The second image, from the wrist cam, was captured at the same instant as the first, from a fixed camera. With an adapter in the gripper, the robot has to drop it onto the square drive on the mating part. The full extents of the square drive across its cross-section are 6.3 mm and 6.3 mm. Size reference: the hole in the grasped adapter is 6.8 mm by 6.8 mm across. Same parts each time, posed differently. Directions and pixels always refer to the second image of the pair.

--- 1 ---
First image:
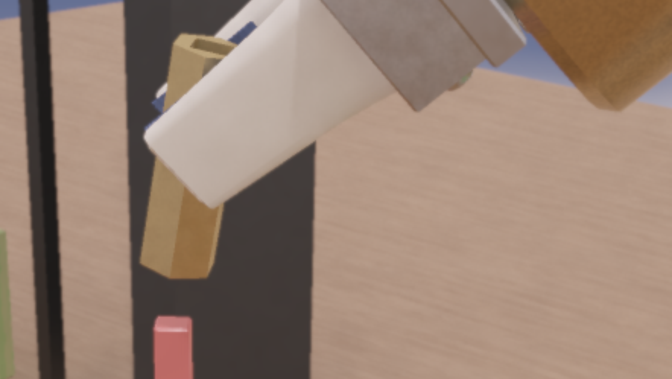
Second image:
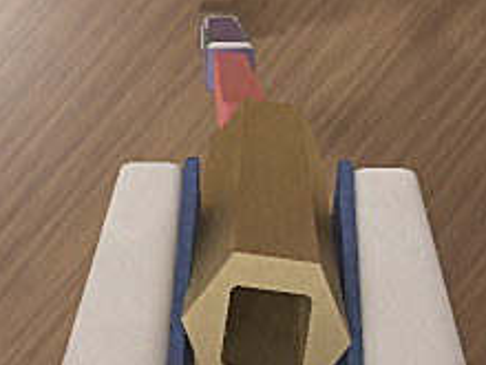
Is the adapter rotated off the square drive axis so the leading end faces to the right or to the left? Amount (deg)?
4° right
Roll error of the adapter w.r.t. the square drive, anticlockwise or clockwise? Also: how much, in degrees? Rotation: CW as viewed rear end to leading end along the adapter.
7° clockwise
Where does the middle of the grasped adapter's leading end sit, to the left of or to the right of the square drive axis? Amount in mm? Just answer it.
2.1 mm right
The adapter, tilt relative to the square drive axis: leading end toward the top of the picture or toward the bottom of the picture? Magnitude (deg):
9° up
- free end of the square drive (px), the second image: (245, 127)

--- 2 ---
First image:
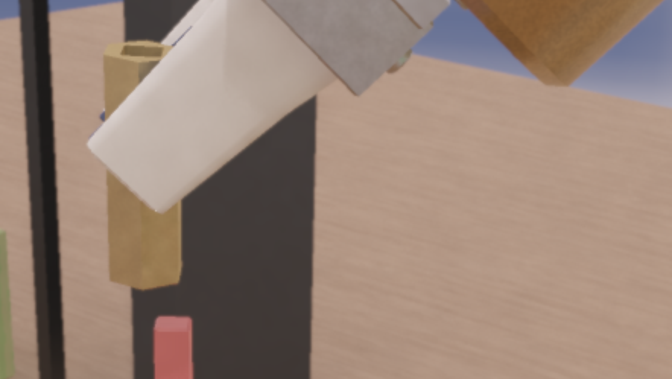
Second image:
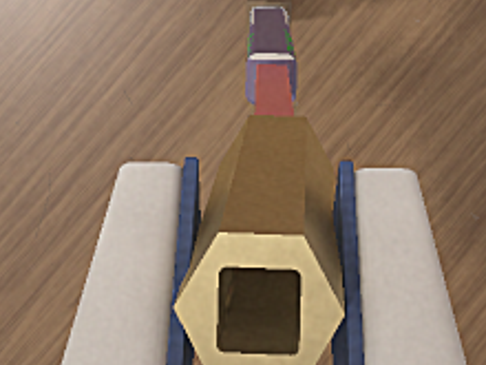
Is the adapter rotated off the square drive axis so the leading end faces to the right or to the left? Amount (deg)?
3° right
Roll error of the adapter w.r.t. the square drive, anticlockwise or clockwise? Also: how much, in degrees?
0°
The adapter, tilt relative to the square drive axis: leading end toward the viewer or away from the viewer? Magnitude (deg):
0°
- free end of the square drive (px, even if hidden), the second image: (276, 182)
